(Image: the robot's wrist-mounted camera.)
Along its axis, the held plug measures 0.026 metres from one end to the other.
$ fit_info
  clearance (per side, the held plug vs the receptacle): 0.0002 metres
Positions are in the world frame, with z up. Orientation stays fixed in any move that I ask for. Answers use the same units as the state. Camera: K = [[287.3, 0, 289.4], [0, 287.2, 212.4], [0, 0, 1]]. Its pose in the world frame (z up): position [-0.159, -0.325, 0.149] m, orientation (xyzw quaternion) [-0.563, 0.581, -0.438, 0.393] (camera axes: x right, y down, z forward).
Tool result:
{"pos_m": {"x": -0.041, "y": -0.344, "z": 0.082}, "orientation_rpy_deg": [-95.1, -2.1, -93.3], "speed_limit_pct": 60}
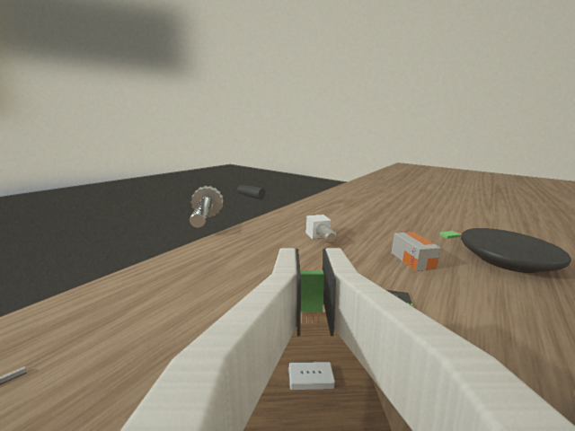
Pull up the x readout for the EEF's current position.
-0.041
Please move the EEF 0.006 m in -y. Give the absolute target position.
{"x": -0.041, "y": -0.350, "z": 0.082}
